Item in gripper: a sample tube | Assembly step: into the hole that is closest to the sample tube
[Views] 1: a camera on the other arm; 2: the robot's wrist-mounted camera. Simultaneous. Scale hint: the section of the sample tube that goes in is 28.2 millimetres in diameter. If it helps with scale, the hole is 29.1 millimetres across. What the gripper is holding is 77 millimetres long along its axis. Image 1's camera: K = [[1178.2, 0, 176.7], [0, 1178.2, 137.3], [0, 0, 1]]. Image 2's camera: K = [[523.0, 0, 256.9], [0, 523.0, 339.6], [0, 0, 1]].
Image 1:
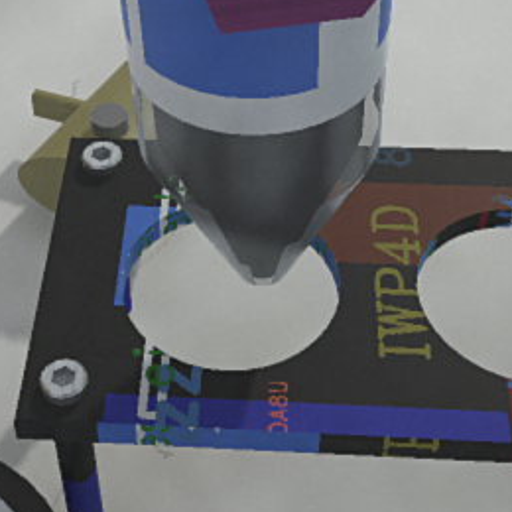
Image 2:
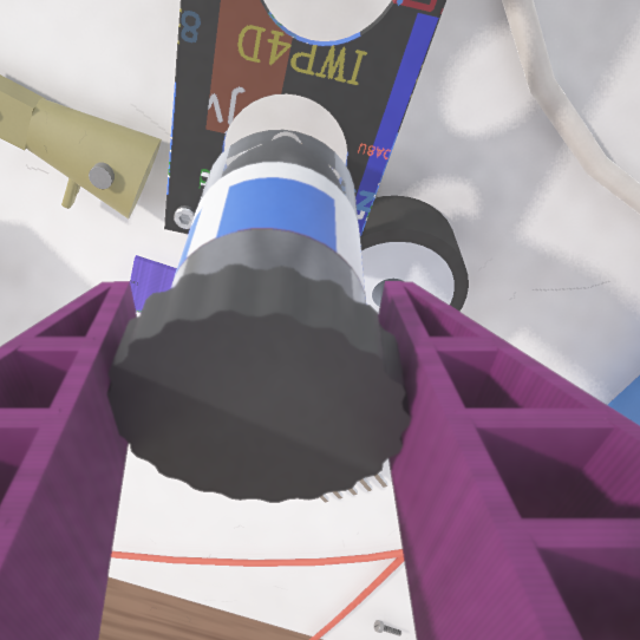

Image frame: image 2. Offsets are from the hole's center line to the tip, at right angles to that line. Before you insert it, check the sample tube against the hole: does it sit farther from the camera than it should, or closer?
Closer

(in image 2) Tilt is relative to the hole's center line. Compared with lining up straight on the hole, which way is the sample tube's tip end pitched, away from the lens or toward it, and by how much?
Toward the lens, 2°

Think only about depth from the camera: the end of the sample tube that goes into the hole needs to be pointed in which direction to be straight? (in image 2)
Away from the camera

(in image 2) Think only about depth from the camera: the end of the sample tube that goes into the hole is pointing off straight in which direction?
Toward the camera
